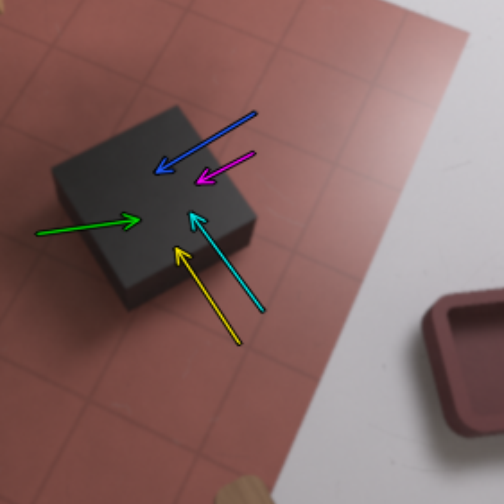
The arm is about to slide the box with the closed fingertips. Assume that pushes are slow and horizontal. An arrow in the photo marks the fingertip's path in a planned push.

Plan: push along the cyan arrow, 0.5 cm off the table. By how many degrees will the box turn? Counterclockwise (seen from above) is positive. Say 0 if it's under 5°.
21
